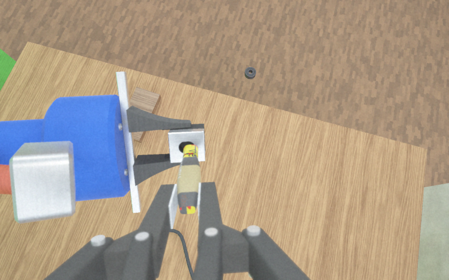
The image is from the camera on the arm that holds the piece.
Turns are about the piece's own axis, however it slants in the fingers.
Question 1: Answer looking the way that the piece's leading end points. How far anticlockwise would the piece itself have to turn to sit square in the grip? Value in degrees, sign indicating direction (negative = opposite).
0

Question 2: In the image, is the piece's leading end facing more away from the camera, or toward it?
Away
